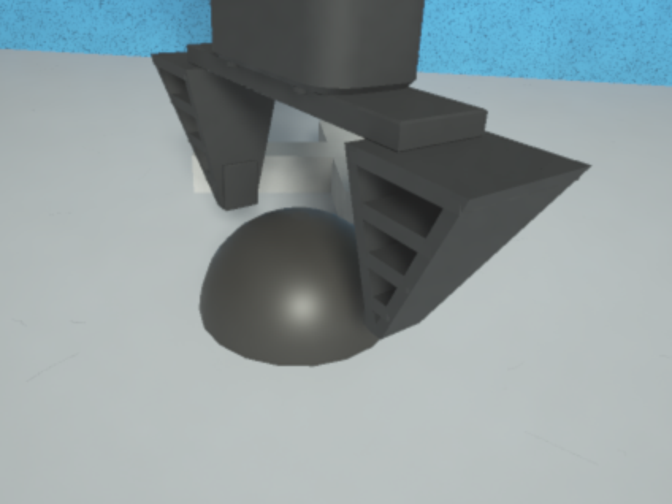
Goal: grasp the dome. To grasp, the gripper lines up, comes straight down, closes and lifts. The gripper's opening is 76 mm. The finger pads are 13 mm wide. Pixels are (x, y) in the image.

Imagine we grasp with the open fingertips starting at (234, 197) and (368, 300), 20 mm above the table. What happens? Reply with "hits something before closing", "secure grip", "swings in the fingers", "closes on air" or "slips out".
slips out
